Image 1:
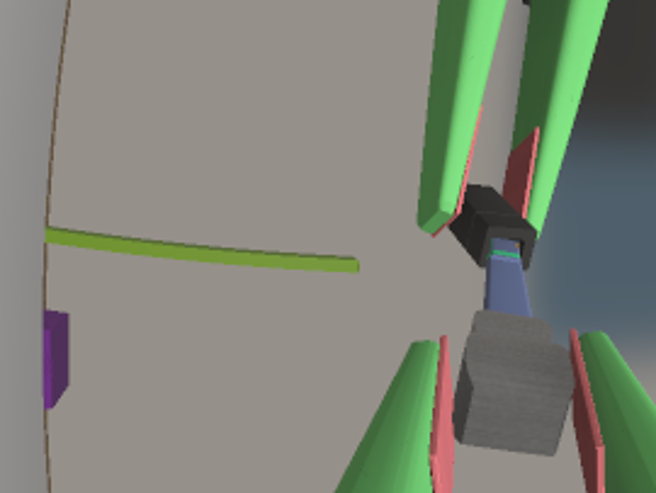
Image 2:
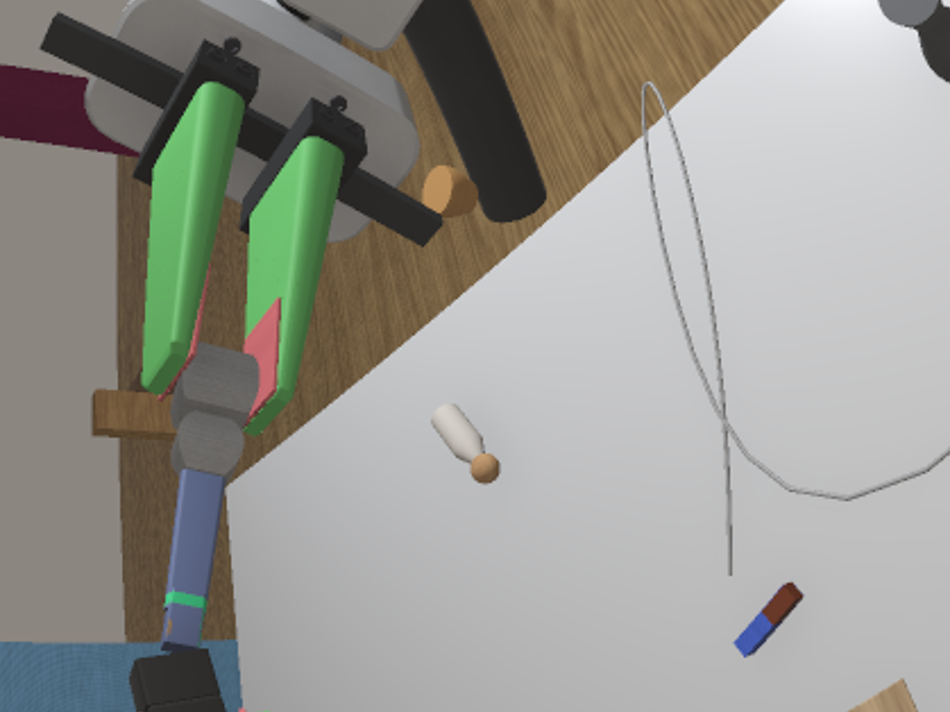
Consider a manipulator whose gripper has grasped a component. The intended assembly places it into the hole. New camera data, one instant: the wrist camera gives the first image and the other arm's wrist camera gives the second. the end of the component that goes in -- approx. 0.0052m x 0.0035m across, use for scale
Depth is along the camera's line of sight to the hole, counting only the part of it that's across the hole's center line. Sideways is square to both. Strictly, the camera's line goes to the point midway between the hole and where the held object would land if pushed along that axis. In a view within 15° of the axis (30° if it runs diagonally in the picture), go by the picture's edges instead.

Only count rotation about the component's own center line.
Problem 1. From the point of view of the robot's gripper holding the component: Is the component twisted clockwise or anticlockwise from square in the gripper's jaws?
clockwise
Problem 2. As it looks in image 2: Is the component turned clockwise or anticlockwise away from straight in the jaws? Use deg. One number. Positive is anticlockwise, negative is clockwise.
14.0
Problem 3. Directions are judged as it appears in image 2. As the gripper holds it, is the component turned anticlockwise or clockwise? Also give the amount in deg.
anticlockwise, 14.0°
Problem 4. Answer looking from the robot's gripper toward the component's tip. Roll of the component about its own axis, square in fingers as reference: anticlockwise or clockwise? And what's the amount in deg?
clockwise, 14.0°
